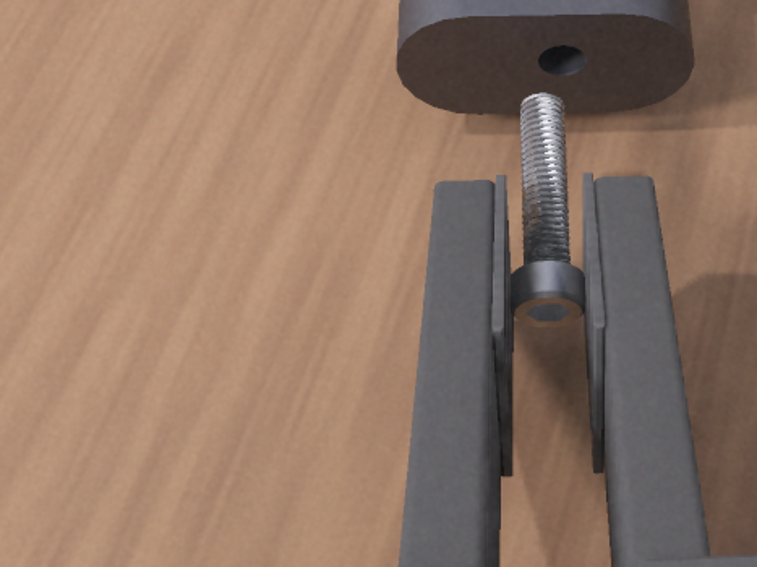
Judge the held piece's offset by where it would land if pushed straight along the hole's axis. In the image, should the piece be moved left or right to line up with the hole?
Right

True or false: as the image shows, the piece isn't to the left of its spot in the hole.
False
